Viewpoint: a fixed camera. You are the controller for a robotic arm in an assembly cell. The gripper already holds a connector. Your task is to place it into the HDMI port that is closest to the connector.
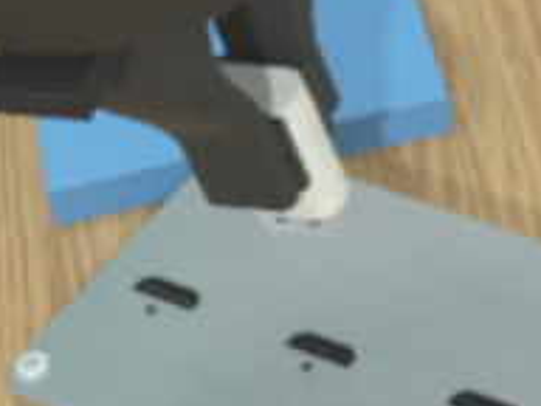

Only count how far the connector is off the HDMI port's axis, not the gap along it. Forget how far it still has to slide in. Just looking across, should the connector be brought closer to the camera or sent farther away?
closer
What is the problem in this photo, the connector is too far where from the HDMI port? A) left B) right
B
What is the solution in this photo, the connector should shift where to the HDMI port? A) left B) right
A
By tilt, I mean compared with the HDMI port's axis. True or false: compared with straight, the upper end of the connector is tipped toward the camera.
True
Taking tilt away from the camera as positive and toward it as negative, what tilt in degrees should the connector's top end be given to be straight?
+8°
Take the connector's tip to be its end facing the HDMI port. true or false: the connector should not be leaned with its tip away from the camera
true
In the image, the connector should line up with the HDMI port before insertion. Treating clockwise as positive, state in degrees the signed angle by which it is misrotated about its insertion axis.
-13°
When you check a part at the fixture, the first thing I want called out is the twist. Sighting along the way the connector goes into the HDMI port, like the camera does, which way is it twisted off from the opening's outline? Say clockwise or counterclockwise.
counterclockwise
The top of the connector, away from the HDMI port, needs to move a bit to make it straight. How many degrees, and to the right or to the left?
9° to the right
